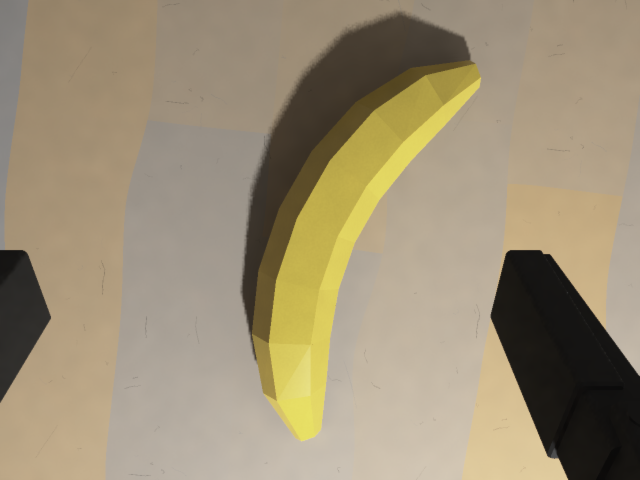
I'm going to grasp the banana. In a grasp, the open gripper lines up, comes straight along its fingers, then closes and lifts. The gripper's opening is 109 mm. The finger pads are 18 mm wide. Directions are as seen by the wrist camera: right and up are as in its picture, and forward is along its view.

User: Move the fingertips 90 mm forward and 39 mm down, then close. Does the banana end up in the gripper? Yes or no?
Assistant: Yes

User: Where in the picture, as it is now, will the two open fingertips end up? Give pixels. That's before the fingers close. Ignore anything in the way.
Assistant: (158, 361) and (424, 360)

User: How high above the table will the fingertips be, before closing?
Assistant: 10 mm
